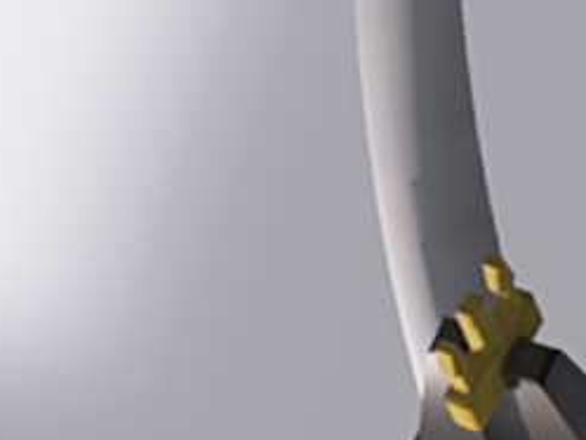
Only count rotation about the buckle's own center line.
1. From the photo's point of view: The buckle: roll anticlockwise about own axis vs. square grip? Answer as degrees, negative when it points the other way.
-5
